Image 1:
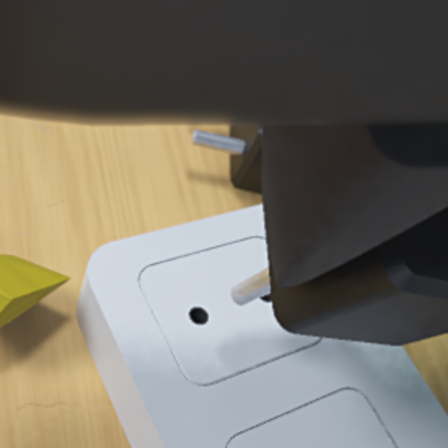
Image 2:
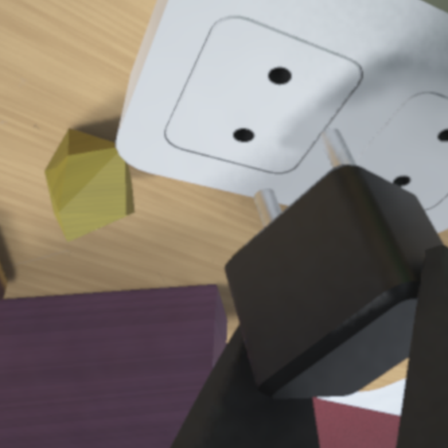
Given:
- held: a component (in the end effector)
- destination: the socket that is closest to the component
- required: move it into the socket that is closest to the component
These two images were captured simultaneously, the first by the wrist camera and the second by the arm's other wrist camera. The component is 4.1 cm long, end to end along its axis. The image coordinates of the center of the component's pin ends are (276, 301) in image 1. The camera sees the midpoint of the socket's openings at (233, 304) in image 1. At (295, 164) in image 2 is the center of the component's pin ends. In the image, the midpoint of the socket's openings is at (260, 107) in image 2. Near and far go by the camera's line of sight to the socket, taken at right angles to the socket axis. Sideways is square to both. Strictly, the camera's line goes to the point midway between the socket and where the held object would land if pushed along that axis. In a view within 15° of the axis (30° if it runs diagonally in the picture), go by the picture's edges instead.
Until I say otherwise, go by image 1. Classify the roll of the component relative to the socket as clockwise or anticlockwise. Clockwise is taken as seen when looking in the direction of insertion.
Clockwise
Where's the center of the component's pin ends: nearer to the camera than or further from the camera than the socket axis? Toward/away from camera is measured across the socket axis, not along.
Nearer
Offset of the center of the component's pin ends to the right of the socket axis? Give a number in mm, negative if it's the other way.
6.6
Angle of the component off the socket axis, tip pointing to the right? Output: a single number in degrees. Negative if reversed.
-15
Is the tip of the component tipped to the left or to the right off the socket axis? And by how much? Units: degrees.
Left, 15°
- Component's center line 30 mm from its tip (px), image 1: (398, 245)
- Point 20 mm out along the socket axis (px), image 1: (271, 257)
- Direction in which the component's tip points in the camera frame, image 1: [-0.43, 0.26, 0.86]
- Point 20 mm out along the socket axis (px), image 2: (260, 183)
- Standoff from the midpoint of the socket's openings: 13.7 mm
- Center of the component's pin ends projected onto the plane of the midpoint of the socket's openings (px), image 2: (292, 115)
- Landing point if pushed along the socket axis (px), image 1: (249, 330)
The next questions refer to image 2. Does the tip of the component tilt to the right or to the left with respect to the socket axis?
Left
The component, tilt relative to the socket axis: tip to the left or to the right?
Left
